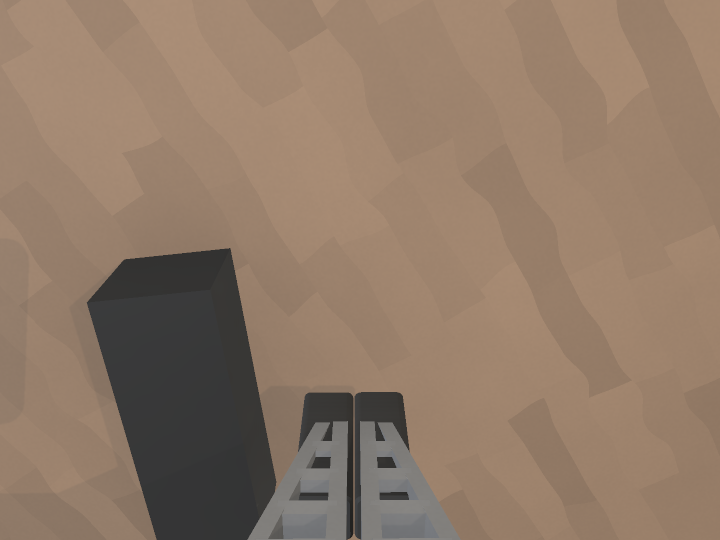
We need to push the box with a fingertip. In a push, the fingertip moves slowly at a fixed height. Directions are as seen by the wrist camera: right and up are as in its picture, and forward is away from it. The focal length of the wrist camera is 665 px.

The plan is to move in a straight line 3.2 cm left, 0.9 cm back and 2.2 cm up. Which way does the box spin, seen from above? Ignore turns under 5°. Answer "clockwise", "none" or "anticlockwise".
anticlockwise
